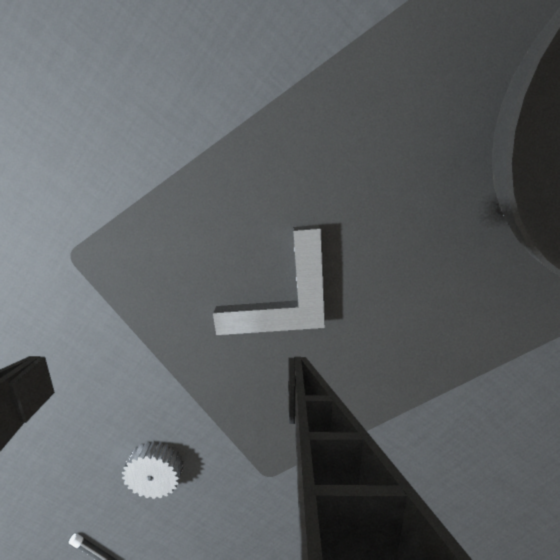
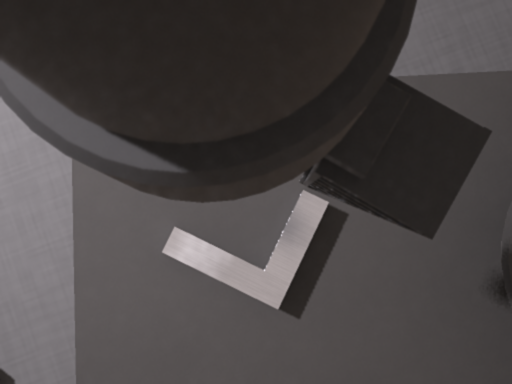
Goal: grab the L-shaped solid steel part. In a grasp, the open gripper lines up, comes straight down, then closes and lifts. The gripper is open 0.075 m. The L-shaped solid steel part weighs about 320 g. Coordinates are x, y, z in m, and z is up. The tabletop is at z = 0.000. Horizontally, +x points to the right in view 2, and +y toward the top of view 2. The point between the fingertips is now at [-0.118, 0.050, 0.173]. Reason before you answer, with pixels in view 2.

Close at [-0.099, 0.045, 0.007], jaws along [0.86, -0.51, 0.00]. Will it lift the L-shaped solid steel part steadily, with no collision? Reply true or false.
Open fingertips: [221, 154] and [313, 208]
Their height above the table: 0.007 m
Way in: a finger hits the L-shaped solid steel part at [321, 200].
Answer: false
